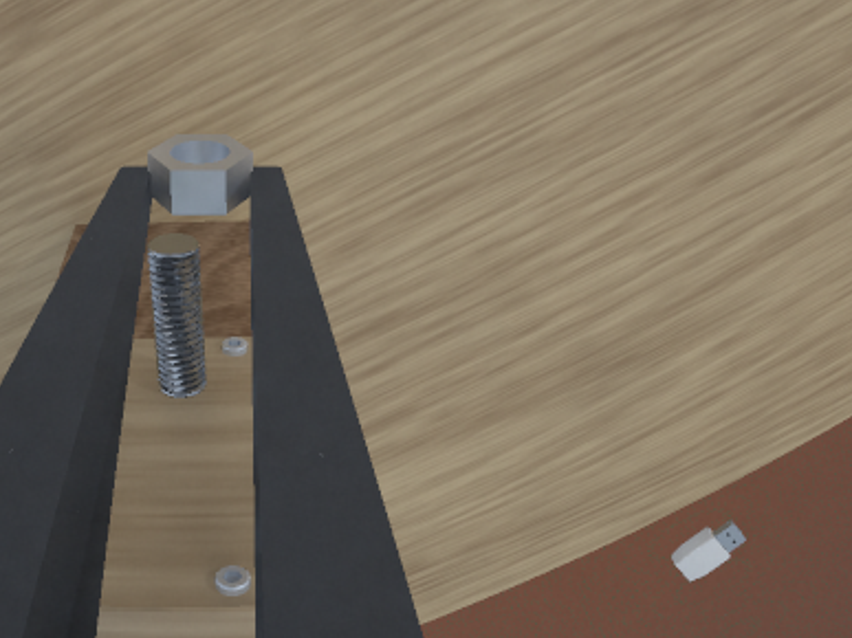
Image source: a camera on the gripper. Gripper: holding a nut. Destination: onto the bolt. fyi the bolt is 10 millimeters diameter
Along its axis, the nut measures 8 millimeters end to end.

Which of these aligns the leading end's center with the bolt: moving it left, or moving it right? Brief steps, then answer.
Leading end at (200, 196), bolt at (173, 243)
Gap along the axis ≈ 11.7 mm
Pushed straight on, it lands at (203, 254)
Its miss has a component of 29.8 px right
Scale that way ≈ 5.42 px/mm
Offset = 29.8 / 5.42 = 5.5 mm
Answer: left

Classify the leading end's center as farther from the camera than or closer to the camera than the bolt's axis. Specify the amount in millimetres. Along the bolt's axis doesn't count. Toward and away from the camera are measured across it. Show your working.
Leading end at (200, 196), bolt at (173, 243)
Gap along the axis ≈ 11.7 mm
Pushed straight on, it lands at (203, 254)
Its miss has a component of 12.8 px closer to the camera
Scale that way ≈ 2.41 px/mm
Offset = 12.8 / 2.41 = 5.3 mm
Answer: 5.3 mm closer

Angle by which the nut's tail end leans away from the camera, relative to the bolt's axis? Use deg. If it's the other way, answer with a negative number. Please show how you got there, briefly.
Leading end at (200, 196)
10 mm back along its center line: (199, 143)
If it were straight, that would be at (198, 143)
The difference has a component of 0.6 px closer to the camera
At about 2.01 px/mm, that's 0.6 / 2.01 = 0.3 mm
Its tail end leans asin(0.3 / 10) = 2° that way, so its leading end points farther from the camera
Answer: -2

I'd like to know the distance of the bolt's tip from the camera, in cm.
18.5 cm

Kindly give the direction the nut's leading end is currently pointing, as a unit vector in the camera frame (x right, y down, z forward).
[0.00, 0.92, 0.40]

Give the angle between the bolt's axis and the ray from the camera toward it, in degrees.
64

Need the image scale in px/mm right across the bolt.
5.4
